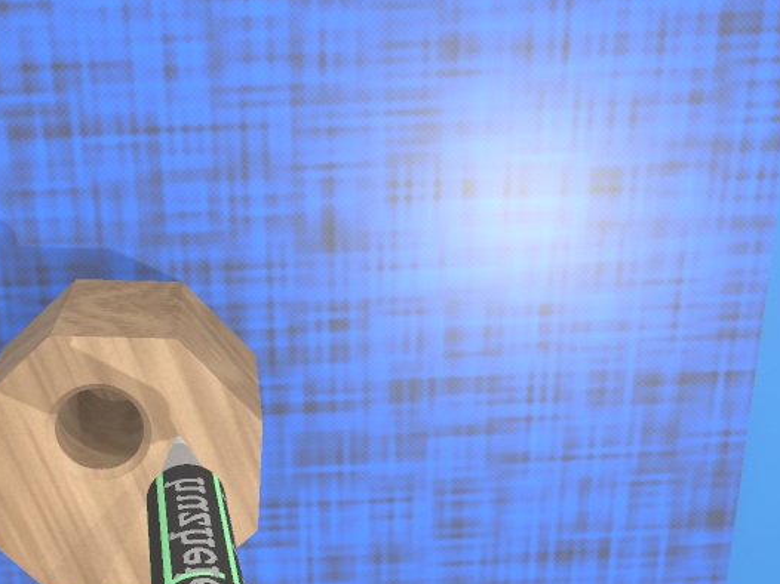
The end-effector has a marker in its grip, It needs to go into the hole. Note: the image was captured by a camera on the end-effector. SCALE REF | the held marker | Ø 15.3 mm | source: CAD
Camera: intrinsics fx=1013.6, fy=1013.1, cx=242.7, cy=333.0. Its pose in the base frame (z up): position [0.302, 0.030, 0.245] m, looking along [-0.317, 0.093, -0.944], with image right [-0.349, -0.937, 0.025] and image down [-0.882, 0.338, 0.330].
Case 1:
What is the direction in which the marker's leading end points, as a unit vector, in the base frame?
[0.03, 0.09, -1.00]
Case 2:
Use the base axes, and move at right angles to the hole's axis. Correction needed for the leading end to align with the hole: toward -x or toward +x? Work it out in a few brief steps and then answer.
Move to the right ≈ -17.2 mm, along [-0.52, -0.85, 0.00]
Move further from the camera ≈ 2.2 mm, along [-0.85, 0.52, 0.00]
x: -17.2 × -0.52 + 2.2 × -0.85 = 7.1 mm
Answer: +x
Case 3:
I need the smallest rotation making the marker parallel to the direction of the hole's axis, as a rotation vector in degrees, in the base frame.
[-5, 2, 0]
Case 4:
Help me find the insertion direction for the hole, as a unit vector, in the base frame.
[0.00, 0.00, -1.00]
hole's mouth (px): [98, 432]
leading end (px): [177, 439]
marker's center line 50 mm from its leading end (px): [194, 563]
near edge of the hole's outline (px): [104, 392]
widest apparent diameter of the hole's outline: 90 px
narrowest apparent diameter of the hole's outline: 81 px
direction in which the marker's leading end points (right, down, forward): [-0.12, -0.33, 0.94]
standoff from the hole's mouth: 1.3 mm
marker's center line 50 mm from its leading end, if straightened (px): [167, 563]
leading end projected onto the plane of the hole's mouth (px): [178, 436]
